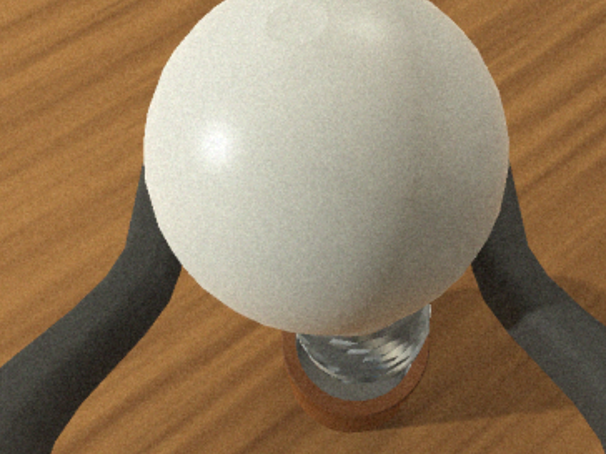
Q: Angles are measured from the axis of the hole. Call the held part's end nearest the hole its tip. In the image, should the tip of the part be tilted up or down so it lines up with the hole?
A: up
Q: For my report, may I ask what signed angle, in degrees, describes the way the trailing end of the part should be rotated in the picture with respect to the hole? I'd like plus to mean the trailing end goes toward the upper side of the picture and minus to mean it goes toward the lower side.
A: -8°
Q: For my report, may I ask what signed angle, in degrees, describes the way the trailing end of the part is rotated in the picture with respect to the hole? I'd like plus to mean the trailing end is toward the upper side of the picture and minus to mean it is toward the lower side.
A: +8°
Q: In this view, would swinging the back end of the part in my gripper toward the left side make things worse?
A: Yes
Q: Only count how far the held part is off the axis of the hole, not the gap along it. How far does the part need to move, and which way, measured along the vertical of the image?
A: 2.1 mm toward the top
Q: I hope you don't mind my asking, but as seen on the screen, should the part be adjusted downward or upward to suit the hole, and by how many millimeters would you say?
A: Upward, 2.1 mm
